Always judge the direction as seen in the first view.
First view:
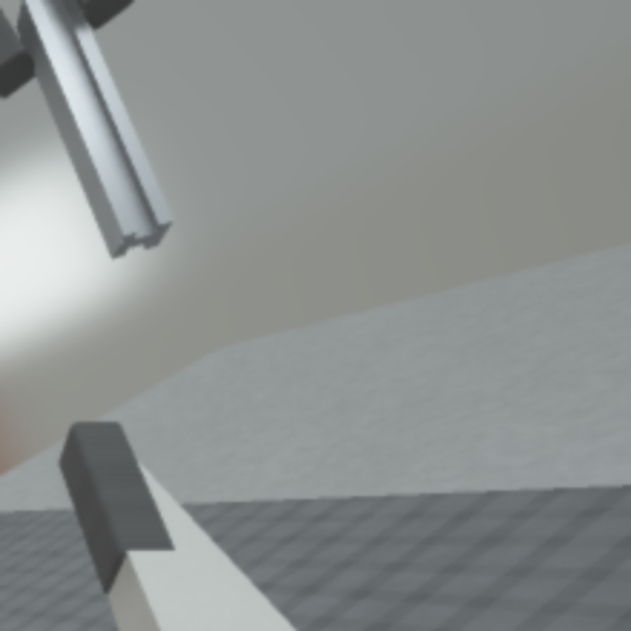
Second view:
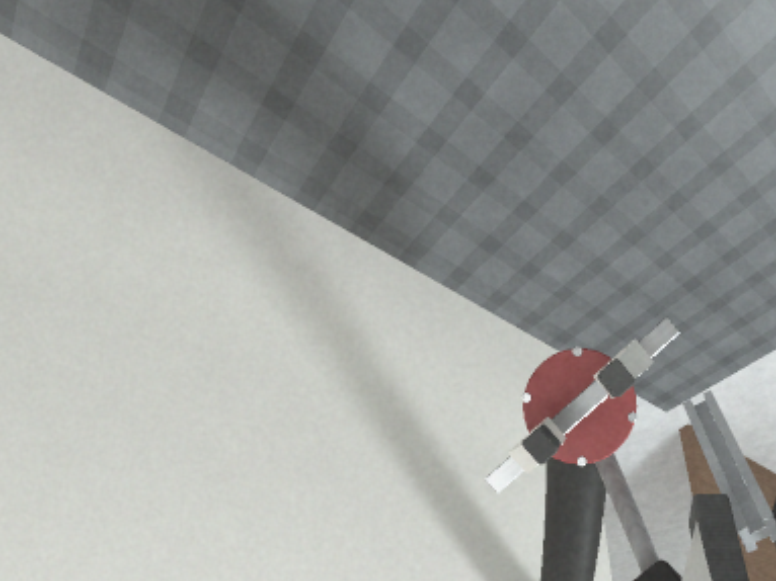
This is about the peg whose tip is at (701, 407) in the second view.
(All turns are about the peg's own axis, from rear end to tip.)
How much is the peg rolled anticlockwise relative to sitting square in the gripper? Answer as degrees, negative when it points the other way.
-27
